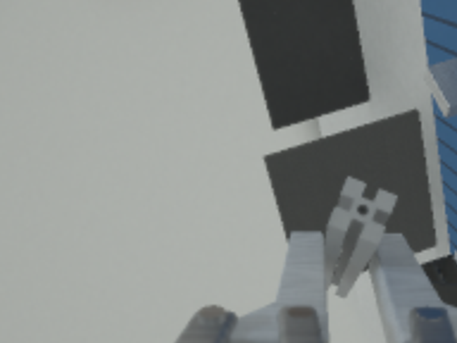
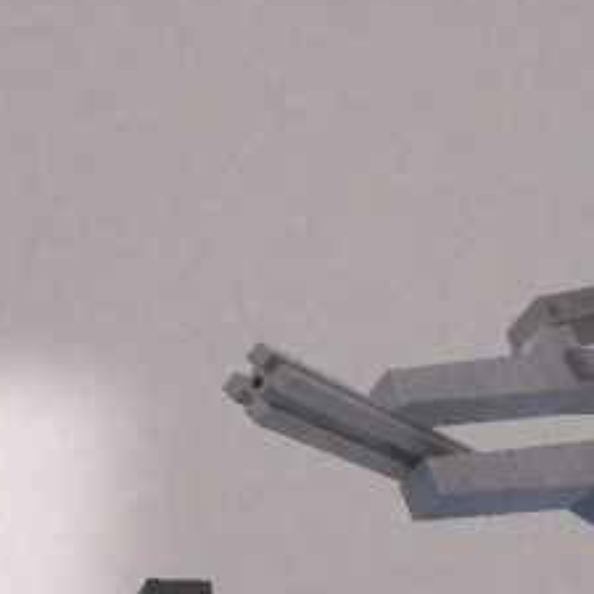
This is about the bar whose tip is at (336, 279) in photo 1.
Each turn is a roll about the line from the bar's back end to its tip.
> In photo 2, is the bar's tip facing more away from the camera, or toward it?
Toward
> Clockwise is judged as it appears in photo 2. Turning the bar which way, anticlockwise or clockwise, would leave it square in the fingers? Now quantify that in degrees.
Clockwise, 22°
